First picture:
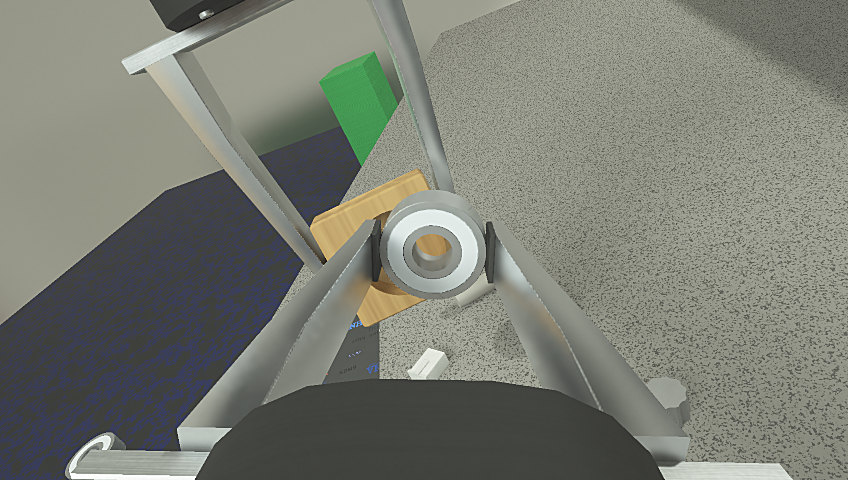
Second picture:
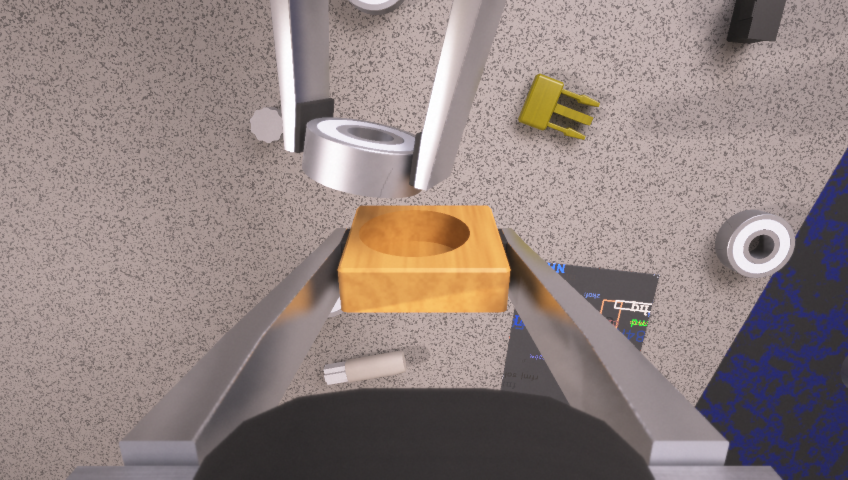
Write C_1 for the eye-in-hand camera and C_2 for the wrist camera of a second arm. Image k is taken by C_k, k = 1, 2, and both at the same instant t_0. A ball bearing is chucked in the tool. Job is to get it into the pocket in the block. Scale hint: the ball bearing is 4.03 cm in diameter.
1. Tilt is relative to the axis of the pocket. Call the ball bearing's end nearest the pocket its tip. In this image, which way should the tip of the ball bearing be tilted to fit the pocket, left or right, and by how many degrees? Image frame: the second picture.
Right, 12 degrees

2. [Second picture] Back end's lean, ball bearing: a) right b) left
a

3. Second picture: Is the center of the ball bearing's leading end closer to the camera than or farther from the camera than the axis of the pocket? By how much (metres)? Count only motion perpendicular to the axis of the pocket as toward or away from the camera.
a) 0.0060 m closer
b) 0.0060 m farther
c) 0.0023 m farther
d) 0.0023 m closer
a

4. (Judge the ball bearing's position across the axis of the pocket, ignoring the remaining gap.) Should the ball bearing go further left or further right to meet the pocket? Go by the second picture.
right

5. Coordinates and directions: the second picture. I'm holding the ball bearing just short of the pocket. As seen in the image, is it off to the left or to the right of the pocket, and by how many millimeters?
To the left, 17.1 mm

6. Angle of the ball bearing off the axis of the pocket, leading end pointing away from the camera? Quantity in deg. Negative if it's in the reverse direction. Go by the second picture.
-1

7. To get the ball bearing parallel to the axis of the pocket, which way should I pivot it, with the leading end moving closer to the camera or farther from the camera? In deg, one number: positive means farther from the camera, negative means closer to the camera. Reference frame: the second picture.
+1
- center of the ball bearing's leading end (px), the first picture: (434,238)
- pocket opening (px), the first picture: (401,253)
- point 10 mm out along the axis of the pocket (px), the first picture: (402,260)
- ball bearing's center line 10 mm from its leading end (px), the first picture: (433,248)
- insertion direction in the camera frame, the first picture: [-0.10, -0.28, 0.96]
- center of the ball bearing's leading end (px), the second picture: (363,175)
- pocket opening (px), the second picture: (414,231)
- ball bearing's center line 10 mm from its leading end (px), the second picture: (368,146)
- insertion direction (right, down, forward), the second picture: [0.00, 0.90, 0.44]
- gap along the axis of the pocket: 0.0239 m
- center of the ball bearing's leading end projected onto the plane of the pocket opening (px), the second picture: (367,239)
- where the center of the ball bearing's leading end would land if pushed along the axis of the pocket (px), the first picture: (428,223)
